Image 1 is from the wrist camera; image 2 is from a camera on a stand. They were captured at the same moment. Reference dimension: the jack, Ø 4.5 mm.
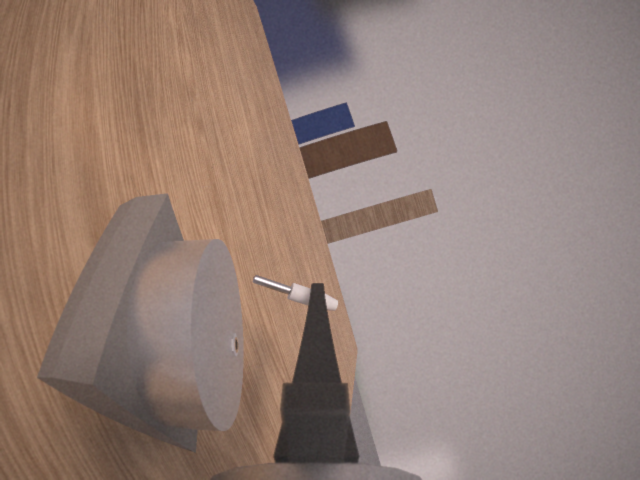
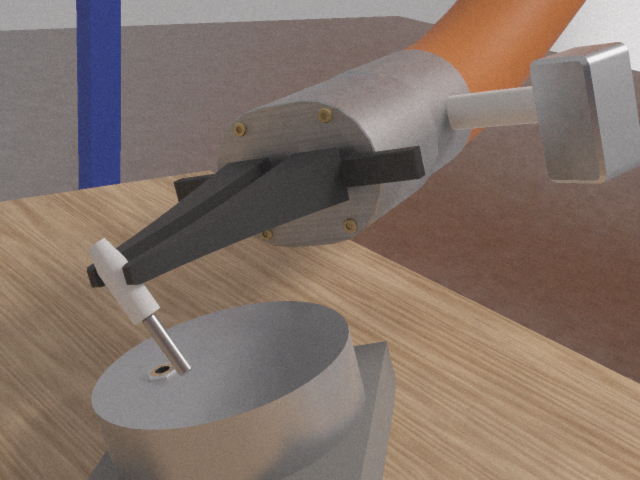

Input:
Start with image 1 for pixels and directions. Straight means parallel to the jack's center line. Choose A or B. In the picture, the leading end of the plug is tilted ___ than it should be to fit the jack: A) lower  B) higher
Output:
B
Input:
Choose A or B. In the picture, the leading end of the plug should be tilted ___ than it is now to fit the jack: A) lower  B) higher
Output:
A
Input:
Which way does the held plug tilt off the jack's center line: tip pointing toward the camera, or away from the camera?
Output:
toward
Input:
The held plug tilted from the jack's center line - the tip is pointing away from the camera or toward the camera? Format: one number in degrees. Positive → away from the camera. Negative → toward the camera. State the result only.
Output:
-14.5
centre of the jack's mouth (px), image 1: [236, 344]
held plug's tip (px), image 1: [253, 278]
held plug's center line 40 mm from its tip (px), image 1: [334, 305]
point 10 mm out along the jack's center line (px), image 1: [258, 344]
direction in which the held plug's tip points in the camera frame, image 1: [-0.92, -0.34, -0.21]
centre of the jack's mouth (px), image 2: [162, 369]
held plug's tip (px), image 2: [187, 372]
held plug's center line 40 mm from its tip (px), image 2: [98, 246]
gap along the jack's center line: 9.2 mm
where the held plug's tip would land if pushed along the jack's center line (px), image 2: [196, 403]
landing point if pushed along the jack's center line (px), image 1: [233, 279]
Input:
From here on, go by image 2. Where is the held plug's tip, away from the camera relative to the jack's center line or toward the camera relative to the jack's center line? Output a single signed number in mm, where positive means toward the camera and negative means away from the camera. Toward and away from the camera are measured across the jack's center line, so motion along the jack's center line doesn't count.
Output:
29.3
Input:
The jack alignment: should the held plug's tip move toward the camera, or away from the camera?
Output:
away
